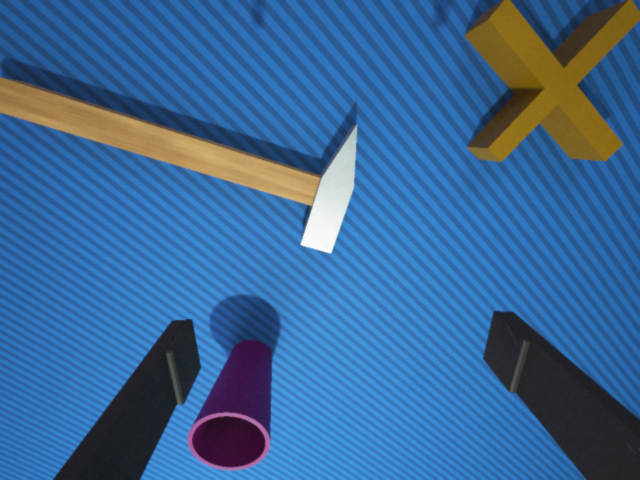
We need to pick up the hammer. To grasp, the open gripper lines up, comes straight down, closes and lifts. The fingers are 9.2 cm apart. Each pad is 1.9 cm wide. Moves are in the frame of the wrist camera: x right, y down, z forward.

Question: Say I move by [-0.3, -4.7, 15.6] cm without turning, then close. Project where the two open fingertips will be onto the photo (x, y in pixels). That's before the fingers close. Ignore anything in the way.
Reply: [271, 223] and [378, 221]

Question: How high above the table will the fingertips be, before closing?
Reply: 1.6 cm

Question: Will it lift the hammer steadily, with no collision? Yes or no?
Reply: Yes

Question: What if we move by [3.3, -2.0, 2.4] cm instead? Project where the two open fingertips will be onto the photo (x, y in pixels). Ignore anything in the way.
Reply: [307, 270] and [535, 265]

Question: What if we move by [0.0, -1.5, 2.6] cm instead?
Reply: [225, 283] and [450, 277]

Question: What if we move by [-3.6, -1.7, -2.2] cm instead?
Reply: [6, 304] and [392, 295]

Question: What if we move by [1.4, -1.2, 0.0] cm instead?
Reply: [241, 304] and [530, 297]
